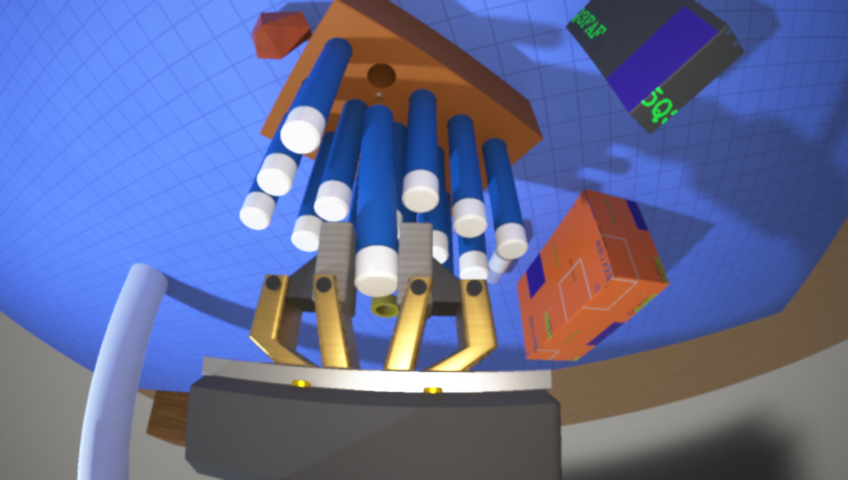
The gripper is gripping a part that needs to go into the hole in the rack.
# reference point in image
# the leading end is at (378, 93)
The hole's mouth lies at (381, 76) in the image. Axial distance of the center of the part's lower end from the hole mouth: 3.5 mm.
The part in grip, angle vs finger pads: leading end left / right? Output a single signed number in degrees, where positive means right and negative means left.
-5
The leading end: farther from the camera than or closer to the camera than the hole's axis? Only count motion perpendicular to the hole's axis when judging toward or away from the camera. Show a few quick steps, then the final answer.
Leading end at (378, 93), hole at (381, 76)
Gap along the axis ≈ 3.5 mm
Pushed straight in, it lands at (379, 90)
Its miss has a component of 14.3 px farther from the camera
Scale that way ≈ 1.77 px/mm
Offset = 14.3 / 1.77 = 8.1 mm
Answer: farther
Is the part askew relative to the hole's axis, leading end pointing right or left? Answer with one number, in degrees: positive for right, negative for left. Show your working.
Leading end at (378, 93)
50 mm back along its center line: (377, 157)
If it were straight, that would be at (366, 157)
The difference has a component of 10.9 px right
At about 2.56 px/mm, that's 10.9 / 2.56 = 4.3 mm
Its tail end leans asin(4.3 / 50) = 5° that way, so its leading end points left
Answer: -5
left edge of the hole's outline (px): (367, 73)
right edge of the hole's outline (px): (395, 78)
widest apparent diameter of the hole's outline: 29 px
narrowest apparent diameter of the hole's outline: 25 px
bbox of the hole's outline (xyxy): [367, 63, 396, 88]
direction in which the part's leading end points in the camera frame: [-0.08, -0.78, 0.63]
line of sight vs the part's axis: 30°
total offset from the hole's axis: 8.1 mm
